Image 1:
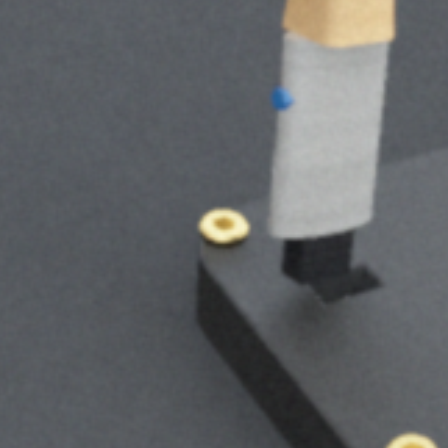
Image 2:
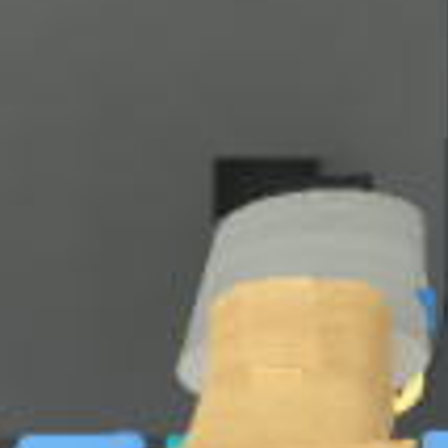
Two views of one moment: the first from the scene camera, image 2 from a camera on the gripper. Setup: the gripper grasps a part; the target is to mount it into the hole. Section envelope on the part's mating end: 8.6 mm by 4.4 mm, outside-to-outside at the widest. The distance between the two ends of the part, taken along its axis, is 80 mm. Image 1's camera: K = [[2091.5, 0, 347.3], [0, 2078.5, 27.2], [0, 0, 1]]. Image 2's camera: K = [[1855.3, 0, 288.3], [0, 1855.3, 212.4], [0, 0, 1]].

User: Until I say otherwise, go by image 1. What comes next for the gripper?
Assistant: Tilt the part's rear end 15.5 deg toward the camera, pivoting on its tip. Roll it 5.8 deg clockwise, as seen from its rear end. Shift the part 4.1 mm right and 1.9 mm away from the camera. Then guide it straight in.
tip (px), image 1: (315, 274)
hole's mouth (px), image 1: (344, 282)
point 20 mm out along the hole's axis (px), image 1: (357, 167)
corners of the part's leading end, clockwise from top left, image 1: (282, 274), (329, 263), (348, 274), (300, 285)
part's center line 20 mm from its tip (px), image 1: (328, 138)
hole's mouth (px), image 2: (269, 189)
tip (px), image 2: (323, 200)
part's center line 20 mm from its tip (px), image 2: (313, 283)
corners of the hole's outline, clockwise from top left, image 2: (214, 159), (323, 159), (323, 219), (214, 219)
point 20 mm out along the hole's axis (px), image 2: (289, 211)
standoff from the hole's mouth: 2.5 mm
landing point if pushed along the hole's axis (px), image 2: (320, 197)
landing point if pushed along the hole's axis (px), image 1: (314, 288)
